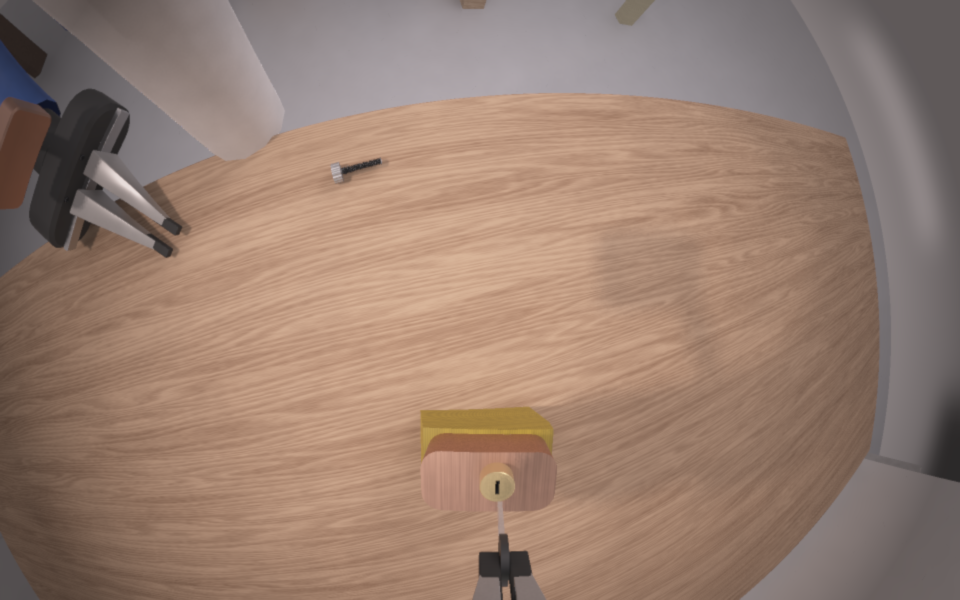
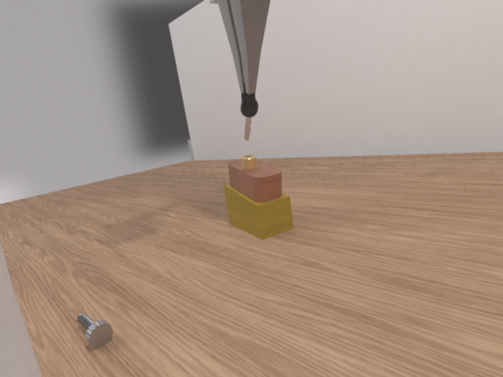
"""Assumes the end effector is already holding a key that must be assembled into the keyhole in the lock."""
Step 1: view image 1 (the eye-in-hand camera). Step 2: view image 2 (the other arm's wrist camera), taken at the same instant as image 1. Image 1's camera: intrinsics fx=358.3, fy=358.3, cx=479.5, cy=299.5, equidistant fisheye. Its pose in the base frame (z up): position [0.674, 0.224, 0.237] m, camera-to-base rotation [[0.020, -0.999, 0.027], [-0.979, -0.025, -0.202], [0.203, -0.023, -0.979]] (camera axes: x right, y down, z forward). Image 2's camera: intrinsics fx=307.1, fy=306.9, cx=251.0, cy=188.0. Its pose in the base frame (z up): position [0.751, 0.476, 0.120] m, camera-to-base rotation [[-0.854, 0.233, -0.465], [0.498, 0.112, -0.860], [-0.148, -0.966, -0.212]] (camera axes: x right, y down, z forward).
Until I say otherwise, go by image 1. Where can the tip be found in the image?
(499, 503)
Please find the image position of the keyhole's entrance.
(497, 487)
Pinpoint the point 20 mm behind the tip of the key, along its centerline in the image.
(501, 534)
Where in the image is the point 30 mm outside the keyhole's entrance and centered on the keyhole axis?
(500, 520)
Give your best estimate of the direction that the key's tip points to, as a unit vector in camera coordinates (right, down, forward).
[0.00, -0.12, 0.99]
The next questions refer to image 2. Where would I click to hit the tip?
(246, 140)
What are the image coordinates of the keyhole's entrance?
(248, 156)
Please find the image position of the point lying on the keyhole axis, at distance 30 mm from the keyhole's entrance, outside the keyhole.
(247, 129)
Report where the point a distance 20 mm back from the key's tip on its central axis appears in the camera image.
(248, 121)
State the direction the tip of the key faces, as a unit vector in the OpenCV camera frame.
[-0.08, 0.95, 0.31]
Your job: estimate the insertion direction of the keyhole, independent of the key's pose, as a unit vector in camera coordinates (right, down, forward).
[0.04, 0.92, 0.38]
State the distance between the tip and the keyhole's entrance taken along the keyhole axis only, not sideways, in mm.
17.9
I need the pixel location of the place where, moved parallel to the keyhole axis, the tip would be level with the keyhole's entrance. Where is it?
(247, 156)
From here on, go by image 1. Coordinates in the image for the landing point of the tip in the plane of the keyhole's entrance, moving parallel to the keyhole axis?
(497, 485)
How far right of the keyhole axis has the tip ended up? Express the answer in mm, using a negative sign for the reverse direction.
+0.2
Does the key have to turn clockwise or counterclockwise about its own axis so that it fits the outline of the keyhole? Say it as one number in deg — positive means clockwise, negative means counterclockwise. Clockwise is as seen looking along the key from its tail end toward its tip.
+0.4
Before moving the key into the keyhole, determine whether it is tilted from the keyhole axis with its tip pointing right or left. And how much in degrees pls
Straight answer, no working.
1.1° right
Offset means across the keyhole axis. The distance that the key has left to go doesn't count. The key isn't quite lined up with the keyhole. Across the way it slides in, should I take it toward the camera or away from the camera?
away
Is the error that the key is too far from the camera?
No
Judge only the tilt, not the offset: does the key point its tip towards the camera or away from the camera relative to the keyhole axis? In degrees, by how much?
8.2° towards
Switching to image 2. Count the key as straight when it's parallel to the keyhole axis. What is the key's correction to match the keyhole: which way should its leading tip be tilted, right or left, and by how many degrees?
Right, 7.2 degrees
